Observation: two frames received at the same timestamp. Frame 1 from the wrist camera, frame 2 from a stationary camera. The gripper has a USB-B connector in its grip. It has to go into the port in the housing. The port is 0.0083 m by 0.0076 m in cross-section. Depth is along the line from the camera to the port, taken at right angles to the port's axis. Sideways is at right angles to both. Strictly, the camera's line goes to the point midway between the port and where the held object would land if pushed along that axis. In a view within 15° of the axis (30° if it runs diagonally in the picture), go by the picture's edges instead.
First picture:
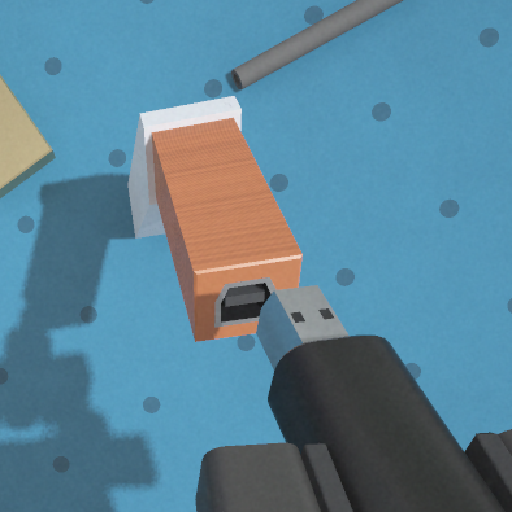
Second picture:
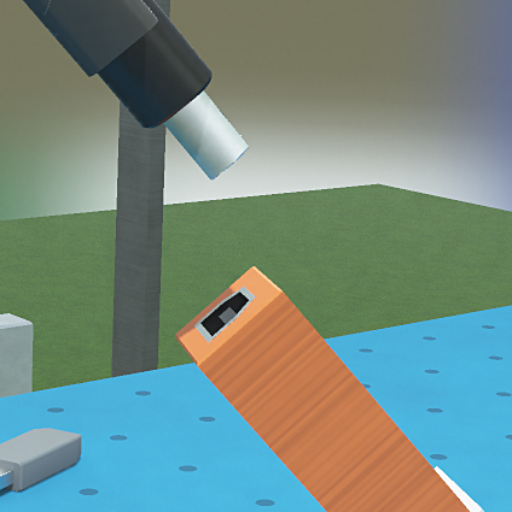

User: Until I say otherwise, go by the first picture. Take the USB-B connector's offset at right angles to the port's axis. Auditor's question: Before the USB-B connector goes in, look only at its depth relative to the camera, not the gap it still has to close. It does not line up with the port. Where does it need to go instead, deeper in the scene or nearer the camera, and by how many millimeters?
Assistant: Deeper in the scene, 13.9 mm
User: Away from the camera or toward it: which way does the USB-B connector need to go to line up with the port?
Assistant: away
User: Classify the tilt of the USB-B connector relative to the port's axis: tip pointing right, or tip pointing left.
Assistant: left
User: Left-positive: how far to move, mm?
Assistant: 5.3 mm
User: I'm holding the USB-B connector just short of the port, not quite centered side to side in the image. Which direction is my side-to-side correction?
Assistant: Leftward.
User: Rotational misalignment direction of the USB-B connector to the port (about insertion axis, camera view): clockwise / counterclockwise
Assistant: clockwise
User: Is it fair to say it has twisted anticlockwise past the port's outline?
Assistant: No
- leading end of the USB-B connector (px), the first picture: x=289, y=307
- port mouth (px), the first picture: x=246, y=302
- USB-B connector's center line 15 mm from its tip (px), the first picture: x=336, y=391
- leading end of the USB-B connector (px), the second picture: x=226, y=158
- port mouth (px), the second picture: x=225, y=312
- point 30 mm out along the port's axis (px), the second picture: x=95, y=164
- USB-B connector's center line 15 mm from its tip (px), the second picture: x=163, y=81
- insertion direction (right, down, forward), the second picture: [0.60, 0.74, 0.29]
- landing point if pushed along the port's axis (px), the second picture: x=301, y=248
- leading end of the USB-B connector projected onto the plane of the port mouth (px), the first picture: x=254, y=228
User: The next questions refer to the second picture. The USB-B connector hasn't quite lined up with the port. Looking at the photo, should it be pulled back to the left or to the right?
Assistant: It should be pulled back to the left.
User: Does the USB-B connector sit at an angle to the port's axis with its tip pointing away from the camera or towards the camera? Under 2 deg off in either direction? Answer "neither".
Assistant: away
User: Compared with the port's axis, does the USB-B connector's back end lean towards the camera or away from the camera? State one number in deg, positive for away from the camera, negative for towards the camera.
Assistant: -3.9
